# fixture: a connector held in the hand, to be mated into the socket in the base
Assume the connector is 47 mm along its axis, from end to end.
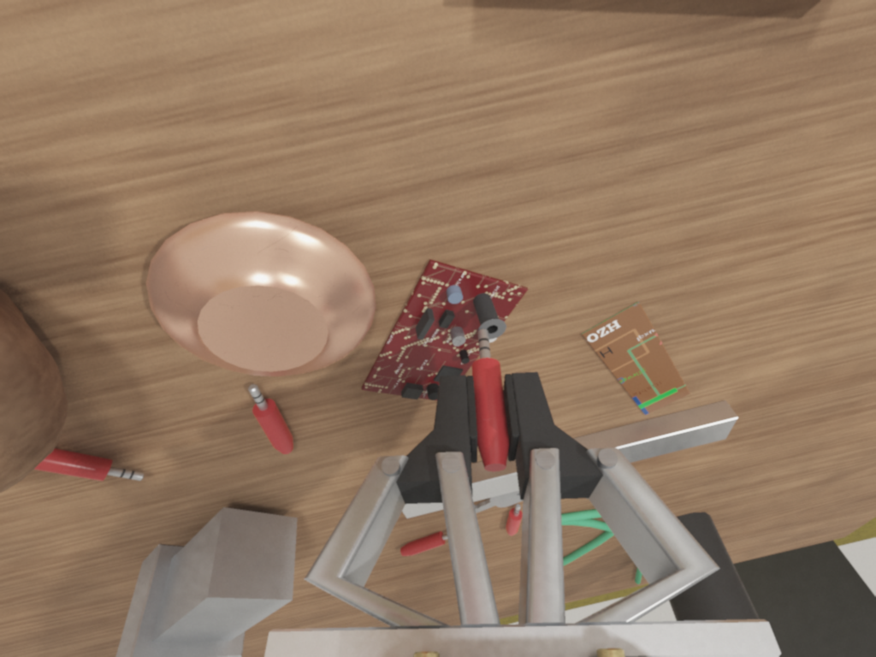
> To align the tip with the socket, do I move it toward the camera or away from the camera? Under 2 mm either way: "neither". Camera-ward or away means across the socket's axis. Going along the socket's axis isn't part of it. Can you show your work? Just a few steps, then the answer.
Tip at [482, 331], socket at [492, 329]
Gap along the axis ≈ 0.4 mm
Pushed straight in, it lands at [482, 330]
Its miss has a component of 2.2 px toward the camera
Scale that way ≈ 1.97 px/mm
Offset = 2.2 / 1.97 = 1.1 mm
Answer: neither

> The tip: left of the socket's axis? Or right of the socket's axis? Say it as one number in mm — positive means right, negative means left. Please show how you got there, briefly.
Tip at [482, 331], socket at [492, 329]
Gap along the axis ≈ 0.4 mm
Pushed straight in, it lands at [482, 330]
Its miss has a component of 9.4 px left
Scale that way ≈ 2.97 px/mm
Offset = 9.4 / 2.97 = 3.2 mm
Answer: -3.2

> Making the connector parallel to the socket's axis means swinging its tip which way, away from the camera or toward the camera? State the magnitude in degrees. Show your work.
If it were straight, the connector would be seen about 48° from end-on
It's seen about 52° from end-on
Its back end leans 52 - 48 = 4° away from the camera, so its tip points toward the camera
Answer: 4° away

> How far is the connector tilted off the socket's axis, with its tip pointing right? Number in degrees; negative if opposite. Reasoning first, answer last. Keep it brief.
Tip at [482, 331]
30 mm back along its center line: [490, 411]
If it were straight, that would be at [506, 404]
The difference has a component of 18.3 px left
At about 3.42 px/mm, that's 18.3 / 3.42 = 5.4 mm
Its back end leans asin(5.4 / 30) = 10° that way, so its tip points right
Answer: 10
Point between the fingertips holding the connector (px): [488, 389]
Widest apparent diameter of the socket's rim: 12 px
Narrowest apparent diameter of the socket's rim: 8 px
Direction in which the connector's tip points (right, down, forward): [-0.01, -0.78, 0.62]
